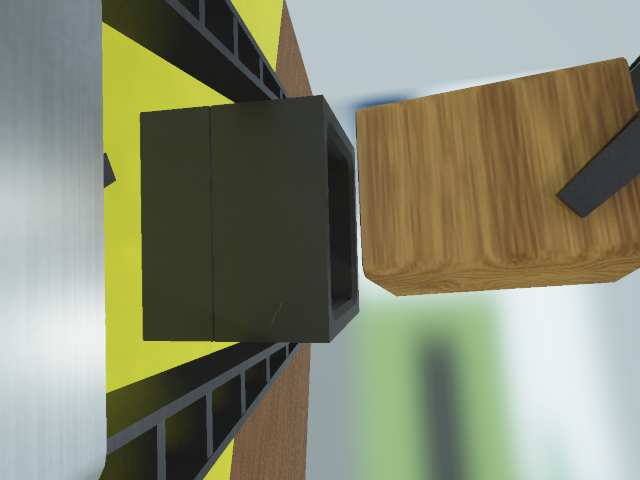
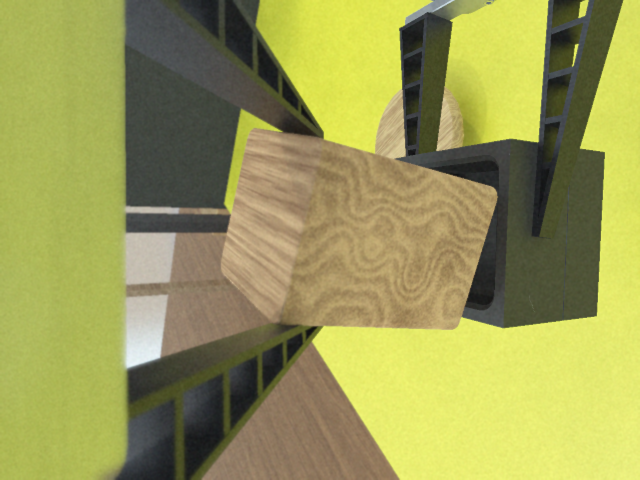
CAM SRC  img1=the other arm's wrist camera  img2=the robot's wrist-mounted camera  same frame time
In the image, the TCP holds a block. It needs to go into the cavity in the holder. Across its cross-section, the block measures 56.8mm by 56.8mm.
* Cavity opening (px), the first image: (344, 225)
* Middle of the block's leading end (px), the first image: (378, 211)
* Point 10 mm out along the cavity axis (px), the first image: (372, 224)
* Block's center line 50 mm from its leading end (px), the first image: (526, 193)
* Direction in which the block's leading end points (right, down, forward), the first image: [-0.94, 0.10, 0.32]
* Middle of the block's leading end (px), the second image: (426, 243)
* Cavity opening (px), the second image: (440, 231)
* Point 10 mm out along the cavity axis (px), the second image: (423, 231)
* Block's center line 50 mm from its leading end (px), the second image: (328, 226)
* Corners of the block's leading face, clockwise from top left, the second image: (401, 168), (501, 188), (456, 334), (370, 284)
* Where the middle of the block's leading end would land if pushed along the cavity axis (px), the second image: (447, 243)
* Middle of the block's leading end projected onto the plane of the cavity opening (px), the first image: (346, 213)
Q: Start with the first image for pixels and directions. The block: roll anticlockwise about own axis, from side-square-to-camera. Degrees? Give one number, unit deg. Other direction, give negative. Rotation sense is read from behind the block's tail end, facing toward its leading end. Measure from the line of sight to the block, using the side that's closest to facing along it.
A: -17.6
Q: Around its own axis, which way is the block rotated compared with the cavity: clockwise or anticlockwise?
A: Clockwise
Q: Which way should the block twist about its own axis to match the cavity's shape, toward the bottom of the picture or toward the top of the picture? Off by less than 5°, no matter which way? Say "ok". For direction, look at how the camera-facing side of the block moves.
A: Down
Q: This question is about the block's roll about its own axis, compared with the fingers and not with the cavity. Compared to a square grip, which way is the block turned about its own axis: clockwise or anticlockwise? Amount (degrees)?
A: Clockwise, 17.2°
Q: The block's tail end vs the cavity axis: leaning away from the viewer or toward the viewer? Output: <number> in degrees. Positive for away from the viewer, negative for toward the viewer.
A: -7.1
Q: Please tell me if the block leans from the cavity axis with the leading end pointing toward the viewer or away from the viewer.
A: Away
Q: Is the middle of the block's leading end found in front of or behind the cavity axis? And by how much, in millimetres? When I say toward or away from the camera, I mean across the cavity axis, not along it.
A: Behind, 5 mm
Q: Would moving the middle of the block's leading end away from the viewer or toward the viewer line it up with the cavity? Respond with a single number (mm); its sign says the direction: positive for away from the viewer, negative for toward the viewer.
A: -5
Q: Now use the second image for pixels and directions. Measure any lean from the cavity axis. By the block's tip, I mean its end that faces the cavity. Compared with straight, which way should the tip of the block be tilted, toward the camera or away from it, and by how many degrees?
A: Toward the camera, 4.2°
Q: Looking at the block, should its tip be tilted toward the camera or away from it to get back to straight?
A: toward
